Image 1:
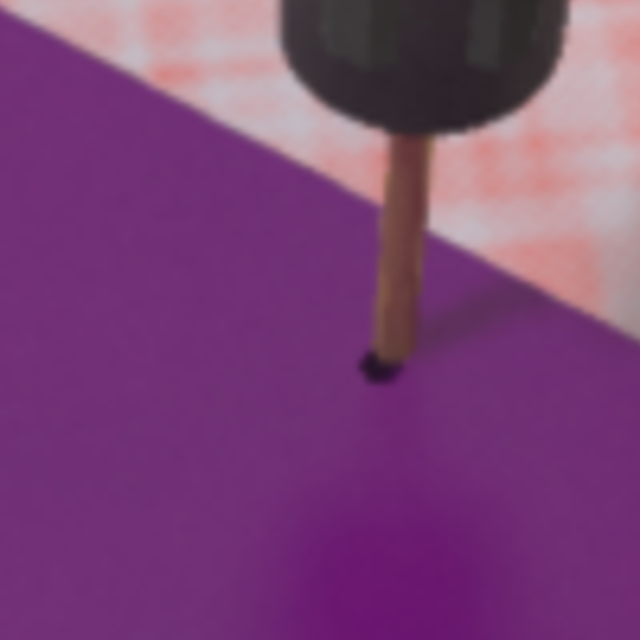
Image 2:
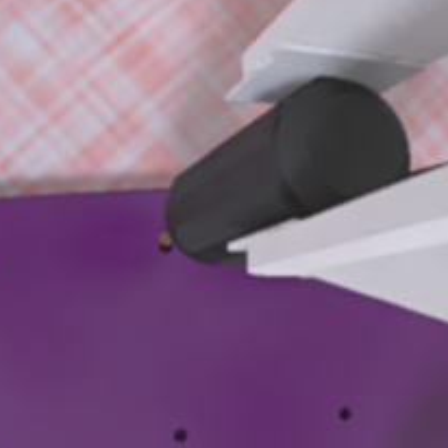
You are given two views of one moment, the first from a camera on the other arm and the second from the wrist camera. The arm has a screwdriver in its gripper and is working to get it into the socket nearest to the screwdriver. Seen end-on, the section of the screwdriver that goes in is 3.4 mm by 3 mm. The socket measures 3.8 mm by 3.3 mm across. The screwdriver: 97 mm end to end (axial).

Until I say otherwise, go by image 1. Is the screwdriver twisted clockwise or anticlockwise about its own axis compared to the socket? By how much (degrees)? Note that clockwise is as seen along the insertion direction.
Hard to tell from this view: somewhere between 34° clockwise and 1° anticlockwise. A closer look or another angle would help.
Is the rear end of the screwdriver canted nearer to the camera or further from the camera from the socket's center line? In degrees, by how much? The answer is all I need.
further, 3°
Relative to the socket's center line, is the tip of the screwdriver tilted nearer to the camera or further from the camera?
nearer
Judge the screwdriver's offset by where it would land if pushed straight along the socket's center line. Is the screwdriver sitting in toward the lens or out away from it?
out
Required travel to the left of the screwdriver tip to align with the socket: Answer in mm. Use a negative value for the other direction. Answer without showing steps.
0.9
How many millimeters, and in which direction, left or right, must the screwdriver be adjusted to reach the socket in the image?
0.9 mm, left
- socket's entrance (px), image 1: [381, 366]
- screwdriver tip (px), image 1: [393, 348]
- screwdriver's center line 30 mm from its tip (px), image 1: [416, 86]
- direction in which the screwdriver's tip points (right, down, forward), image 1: [0.00, 0.47, 0.88]
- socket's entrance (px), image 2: [165, 246]
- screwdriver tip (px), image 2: [165, 238]
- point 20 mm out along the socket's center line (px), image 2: [191, 239]
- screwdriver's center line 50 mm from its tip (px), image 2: [237, 202]
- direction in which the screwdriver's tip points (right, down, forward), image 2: [-0.32, -0.02, 0.95]
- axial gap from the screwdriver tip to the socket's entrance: 0.2 mm
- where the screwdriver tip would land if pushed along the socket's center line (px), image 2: [165, 238]
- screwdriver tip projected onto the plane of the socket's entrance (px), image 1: [393, 350]
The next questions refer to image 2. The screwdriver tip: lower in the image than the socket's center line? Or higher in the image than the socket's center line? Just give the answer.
higher
